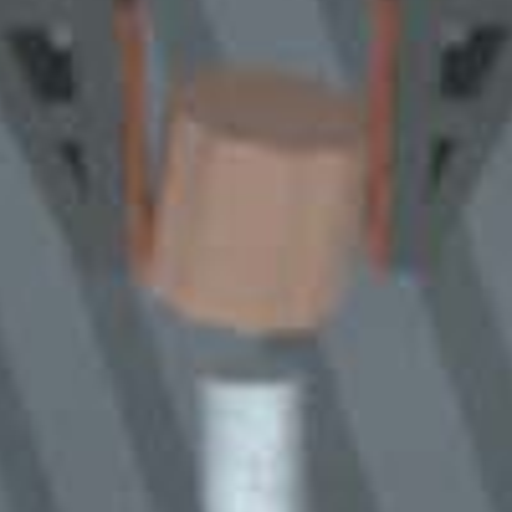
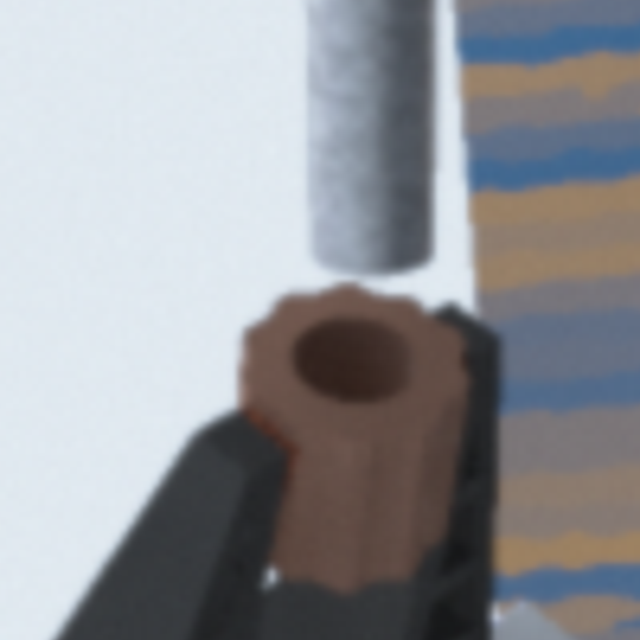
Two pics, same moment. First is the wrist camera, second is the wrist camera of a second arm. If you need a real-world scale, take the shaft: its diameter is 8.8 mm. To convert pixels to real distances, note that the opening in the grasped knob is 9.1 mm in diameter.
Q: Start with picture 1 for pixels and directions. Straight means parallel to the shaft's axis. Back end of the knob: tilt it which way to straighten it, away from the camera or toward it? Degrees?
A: Away from the camera, 15.5°
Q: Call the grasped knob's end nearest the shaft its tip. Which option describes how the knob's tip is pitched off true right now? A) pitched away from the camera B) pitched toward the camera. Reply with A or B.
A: A
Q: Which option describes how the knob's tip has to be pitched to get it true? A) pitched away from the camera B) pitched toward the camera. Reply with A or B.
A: B
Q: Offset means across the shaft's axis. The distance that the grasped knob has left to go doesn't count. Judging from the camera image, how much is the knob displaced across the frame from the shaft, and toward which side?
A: 0.8 mm toward the left
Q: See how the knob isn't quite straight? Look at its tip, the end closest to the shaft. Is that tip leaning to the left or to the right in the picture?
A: Left
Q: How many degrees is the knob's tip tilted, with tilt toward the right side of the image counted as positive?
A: -9.8°
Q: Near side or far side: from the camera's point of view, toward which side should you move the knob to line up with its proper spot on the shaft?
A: Far side
